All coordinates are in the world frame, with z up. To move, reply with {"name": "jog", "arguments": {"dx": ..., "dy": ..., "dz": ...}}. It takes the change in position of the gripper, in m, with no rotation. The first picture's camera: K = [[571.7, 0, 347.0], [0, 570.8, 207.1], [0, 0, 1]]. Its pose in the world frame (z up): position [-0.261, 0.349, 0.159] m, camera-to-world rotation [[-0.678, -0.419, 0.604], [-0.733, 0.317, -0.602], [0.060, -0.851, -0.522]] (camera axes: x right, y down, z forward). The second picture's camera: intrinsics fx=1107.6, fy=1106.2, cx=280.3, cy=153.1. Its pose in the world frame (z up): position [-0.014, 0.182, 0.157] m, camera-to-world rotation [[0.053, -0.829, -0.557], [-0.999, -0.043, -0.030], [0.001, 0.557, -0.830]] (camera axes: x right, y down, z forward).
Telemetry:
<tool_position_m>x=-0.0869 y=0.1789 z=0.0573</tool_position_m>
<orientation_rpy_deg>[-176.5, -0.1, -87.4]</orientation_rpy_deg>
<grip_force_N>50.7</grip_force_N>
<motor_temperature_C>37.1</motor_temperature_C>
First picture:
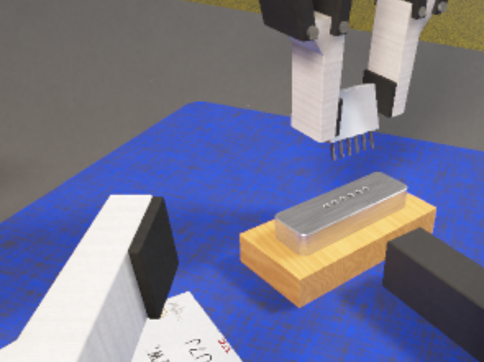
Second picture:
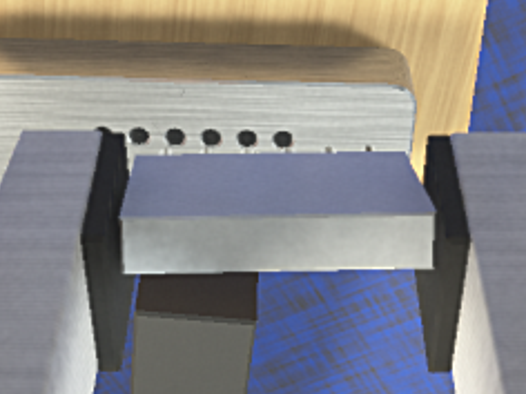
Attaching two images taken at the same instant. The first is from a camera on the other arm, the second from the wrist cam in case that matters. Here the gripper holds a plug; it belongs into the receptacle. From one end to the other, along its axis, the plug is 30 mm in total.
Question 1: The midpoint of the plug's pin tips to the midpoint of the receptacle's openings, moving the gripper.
{"name": "jog", "arguments": {"dx": -0.0084, "dy": 0.0103, "dz": -0.0158}}

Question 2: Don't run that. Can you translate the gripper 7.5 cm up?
{"name": "jog", "arguments": {"dx": 0.0000, "dy": 0.0000, "dz": 0.0750}}
